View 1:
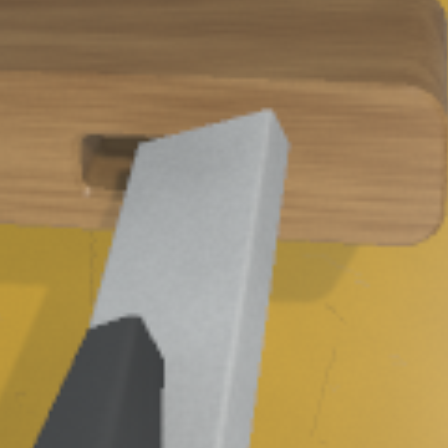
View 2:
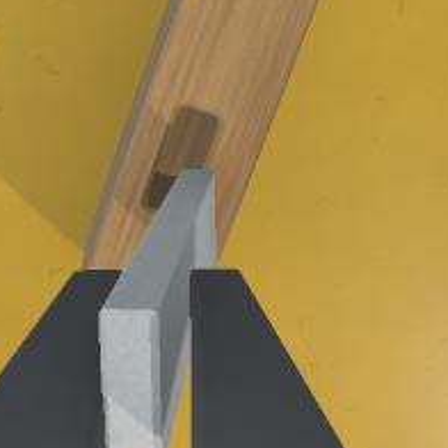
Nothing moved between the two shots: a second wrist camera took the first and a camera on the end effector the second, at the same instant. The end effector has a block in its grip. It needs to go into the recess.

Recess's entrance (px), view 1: [155, 168]
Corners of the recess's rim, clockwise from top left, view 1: [76, 137], [233, 144], [235, 199], [81, 191]
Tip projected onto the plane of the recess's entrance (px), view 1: [216, 131]
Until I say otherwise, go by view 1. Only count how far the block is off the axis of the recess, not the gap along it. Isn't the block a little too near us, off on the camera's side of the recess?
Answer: Yes
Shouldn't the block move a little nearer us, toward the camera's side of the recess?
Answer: No
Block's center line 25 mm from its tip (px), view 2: [181, 261]
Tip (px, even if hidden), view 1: [213, 141]
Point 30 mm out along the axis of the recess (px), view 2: [193, 215]
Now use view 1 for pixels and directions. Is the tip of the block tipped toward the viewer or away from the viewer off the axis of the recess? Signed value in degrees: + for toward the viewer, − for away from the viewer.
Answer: 10
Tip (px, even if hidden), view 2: [198, 218]
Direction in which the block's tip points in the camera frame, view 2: [0.13, -0.18, 0.97]
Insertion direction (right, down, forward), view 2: [-0.05, -0.24, 0.97]
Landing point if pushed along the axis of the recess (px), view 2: [197, 213]
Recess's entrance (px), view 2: [182, 163]
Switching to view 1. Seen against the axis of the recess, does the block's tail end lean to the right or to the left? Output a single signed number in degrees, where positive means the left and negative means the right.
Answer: -4
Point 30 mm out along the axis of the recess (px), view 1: [106, 303]
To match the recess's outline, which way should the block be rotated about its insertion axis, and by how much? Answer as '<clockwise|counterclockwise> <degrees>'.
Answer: clockwise 21
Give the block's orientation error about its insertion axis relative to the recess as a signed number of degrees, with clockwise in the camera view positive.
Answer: -21°
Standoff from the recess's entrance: 2.7 mm
